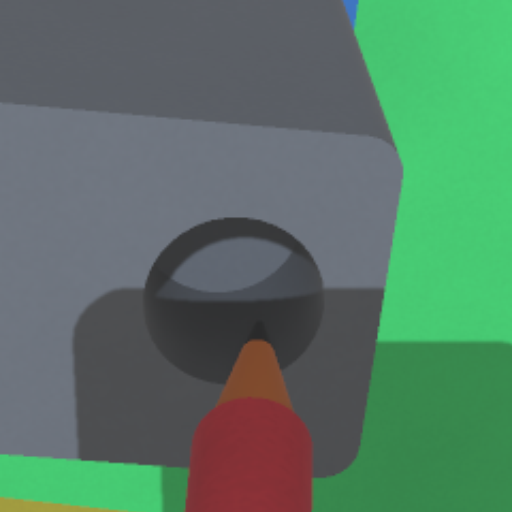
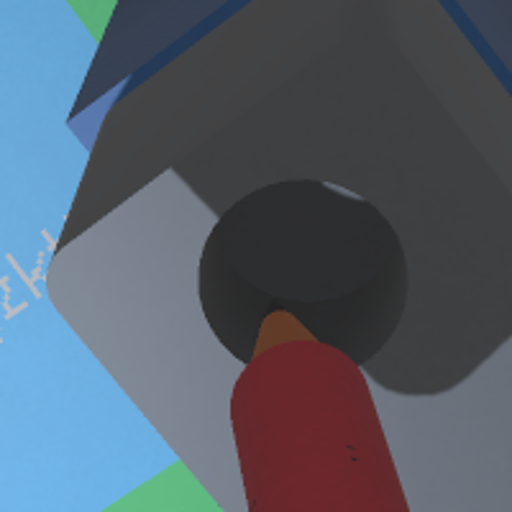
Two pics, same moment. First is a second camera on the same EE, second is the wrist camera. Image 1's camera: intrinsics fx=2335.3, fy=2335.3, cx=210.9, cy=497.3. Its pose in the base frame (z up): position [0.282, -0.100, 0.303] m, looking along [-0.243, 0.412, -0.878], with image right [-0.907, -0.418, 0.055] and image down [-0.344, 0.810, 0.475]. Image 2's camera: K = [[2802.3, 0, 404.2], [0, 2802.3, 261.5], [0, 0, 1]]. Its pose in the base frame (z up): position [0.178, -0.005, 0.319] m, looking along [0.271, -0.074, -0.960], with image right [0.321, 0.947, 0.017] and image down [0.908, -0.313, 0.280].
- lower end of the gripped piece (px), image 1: (259, 325)
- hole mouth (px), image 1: (233, 302)
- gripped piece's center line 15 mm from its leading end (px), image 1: (254, 412)
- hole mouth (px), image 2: (303, 281)
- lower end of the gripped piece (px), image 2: (274, 306)
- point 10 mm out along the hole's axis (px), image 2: (300, 320)
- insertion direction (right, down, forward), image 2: [-0.02, -0.28, 0.96]
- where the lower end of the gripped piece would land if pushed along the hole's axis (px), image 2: (276, 276)
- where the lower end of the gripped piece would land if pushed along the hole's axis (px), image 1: (252, 289)

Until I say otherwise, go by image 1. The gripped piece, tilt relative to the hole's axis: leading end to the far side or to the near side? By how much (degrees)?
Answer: 2° to the near side

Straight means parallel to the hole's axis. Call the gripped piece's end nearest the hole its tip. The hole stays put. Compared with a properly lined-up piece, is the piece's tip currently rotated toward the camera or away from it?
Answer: The tip is rotated 2° toward the camera.

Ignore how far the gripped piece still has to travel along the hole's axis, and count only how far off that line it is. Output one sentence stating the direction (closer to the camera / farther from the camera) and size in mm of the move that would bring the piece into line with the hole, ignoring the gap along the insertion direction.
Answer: Move it 0.9 mm farther from the camera.

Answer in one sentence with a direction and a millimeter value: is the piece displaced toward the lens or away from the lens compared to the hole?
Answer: It is displaced 0.9 mm toward the lens.

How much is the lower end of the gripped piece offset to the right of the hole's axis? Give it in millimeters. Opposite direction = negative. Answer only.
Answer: 1.9
